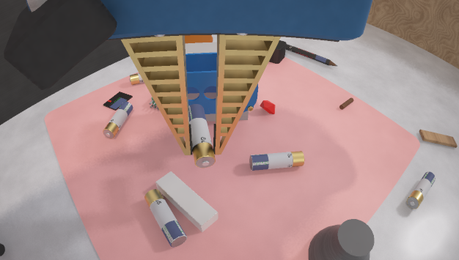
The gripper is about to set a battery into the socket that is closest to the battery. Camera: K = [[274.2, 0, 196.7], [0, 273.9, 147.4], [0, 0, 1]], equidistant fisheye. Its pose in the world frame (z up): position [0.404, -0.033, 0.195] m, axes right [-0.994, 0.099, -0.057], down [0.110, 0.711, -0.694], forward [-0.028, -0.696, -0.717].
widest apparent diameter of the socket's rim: 18 px
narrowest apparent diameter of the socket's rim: 14 px
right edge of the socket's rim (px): [199, 94]

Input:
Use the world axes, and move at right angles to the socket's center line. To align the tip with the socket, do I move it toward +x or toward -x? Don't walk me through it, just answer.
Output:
+x
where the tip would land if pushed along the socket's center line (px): [194, 93]
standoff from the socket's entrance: 2.28 cm
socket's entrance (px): [190, 94]

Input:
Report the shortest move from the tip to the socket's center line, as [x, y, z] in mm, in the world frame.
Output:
[3.5, -0.4, -0.3]

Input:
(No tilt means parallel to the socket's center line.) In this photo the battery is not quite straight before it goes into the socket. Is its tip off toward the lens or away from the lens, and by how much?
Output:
Toward the lens, 7°

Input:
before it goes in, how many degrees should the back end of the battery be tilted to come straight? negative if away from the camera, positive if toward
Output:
+7°

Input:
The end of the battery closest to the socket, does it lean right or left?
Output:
It leans left.

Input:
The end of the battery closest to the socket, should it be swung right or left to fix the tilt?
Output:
It should be swung right.
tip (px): [194, 110]
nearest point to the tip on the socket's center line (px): [190, 110]

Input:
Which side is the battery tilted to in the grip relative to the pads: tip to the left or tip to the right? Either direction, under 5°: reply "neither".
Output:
left
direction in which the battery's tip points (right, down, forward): [-0.15, -0.79, 0.59]

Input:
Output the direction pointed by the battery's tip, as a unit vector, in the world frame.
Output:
[0.05, -0.99, 0.13]

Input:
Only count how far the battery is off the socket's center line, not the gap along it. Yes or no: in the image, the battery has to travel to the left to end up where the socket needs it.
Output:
Yes

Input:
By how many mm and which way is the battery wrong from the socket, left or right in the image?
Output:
3.5 mm right
